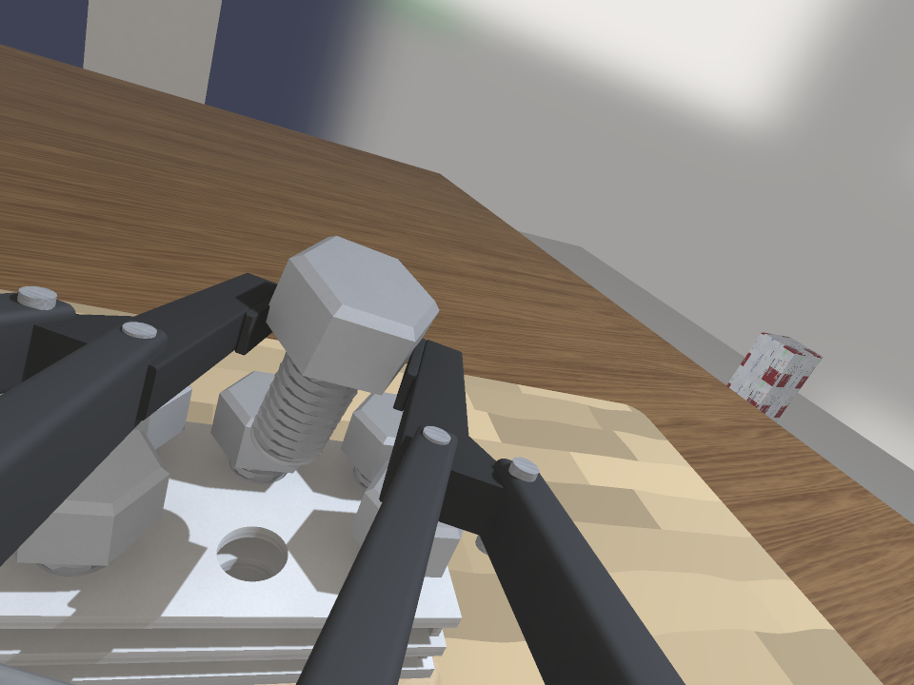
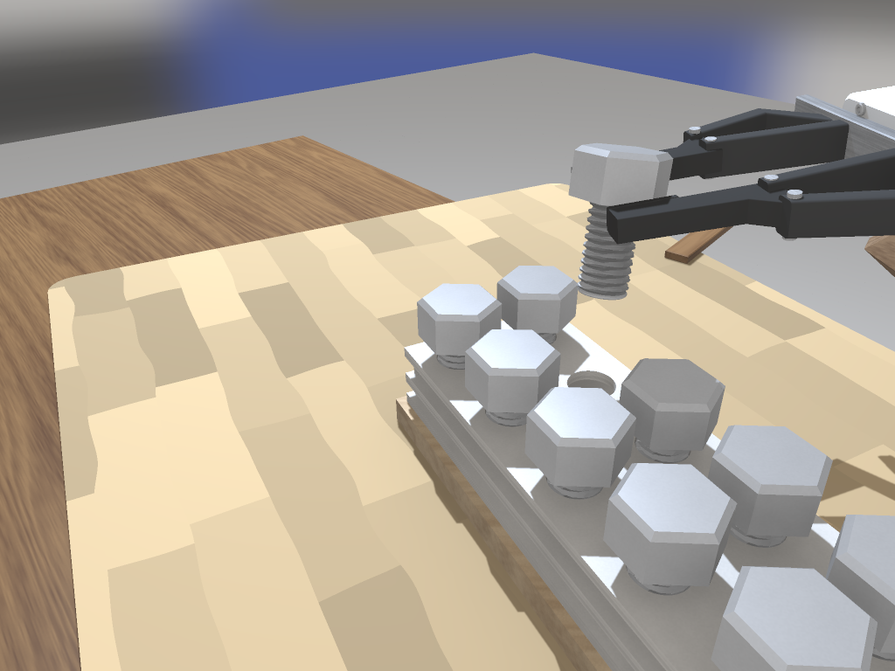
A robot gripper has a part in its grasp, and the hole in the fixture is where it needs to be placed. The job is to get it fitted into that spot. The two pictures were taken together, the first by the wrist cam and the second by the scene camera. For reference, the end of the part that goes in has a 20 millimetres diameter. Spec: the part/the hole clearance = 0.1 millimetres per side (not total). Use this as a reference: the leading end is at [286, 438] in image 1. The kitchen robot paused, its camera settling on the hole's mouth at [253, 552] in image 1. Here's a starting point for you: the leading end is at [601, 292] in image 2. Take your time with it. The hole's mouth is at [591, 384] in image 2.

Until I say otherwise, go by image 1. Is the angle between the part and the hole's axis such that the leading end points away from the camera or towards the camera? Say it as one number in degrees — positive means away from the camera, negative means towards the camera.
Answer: 8.3
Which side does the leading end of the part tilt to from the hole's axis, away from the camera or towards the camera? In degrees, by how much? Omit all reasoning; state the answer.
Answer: 8.3° away
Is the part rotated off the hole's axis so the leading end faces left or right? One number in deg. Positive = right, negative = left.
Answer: -8.6
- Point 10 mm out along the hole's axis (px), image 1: [260, 528]
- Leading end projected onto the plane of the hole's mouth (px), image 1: [253, 552]
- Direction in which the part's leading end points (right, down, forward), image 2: [-0.09, 0.94, 0.34]
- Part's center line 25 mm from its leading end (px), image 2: [611, 229]
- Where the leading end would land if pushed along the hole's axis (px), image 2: [591, 384]
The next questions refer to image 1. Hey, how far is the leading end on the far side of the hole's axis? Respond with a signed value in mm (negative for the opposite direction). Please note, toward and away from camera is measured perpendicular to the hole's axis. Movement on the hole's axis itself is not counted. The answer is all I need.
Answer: 0.0
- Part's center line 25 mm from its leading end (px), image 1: [322, 373]
